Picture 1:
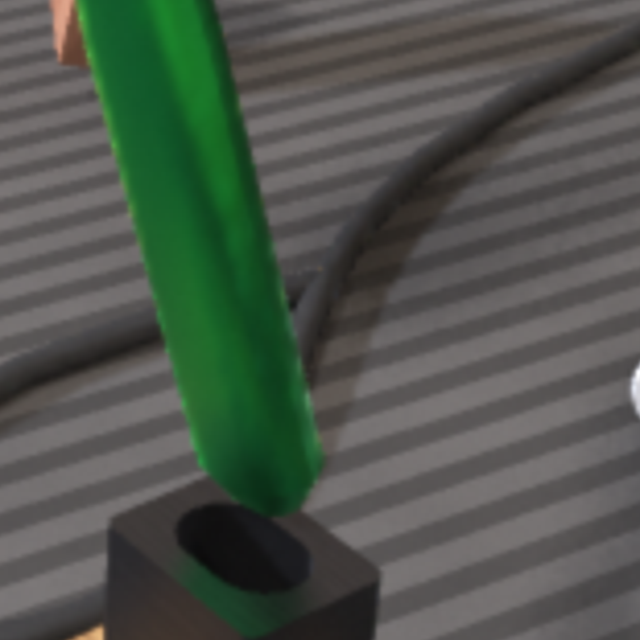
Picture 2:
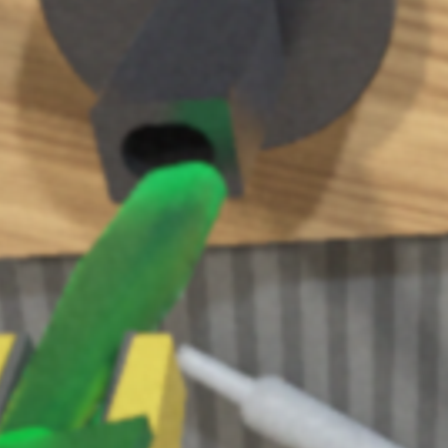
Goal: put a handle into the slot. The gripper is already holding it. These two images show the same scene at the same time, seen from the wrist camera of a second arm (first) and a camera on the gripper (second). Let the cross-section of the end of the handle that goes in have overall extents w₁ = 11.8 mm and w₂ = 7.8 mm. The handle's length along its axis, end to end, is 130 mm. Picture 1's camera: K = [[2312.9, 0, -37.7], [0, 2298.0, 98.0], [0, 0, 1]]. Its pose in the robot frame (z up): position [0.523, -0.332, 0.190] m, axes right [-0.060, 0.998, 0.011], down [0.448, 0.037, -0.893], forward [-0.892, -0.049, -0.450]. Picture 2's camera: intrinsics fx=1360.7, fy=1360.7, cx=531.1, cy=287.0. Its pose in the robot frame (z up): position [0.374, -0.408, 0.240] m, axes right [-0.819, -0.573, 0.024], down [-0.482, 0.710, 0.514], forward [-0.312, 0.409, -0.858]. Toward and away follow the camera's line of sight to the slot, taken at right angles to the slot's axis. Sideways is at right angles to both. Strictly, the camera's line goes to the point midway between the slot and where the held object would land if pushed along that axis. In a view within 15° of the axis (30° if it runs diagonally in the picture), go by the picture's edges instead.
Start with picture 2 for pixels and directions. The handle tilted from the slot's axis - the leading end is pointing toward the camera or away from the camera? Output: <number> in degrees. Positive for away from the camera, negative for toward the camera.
16
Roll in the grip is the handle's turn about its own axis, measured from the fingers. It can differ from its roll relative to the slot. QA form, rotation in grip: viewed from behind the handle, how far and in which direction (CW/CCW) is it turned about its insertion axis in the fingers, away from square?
11° CCW
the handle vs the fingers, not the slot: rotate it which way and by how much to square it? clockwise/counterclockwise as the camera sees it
clockwise, 11°
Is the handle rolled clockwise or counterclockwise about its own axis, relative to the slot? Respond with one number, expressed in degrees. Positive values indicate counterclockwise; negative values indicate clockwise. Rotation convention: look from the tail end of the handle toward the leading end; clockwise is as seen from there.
7
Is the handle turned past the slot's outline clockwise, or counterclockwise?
counterclockwise
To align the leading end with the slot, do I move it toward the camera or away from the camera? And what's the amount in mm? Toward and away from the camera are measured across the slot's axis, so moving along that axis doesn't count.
Toward, 2.7 mm
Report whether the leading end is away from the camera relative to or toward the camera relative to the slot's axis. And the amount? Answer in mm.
Away, 2.7 mm
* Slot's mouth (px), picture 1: (243, 547)
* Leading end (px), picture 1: (269, 493)
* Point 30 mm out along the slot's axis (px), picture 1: (268, 239)
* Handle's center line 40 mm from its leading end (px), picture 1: (169, 101)
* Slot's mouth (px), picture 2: (167, 153)
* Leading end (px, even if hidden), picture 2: (185, 189)
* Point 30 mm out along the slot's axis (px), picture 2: (115, 262)
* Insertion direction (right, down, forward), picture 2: [-0.02, -0.51, 0.86]
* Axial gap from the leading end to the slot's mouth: 2.5 mm
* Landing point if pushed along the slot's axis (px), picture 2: (188, 181)
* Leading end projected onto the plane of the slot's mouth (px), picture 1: (267, 516)
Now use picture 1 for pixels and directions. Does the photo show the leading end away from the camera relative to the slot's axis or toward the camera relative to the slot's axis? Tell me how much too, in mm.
Away, 4.5 mm
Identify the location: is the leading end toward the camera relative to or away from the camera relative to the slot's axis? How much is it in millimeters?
Away, 4.5 mm
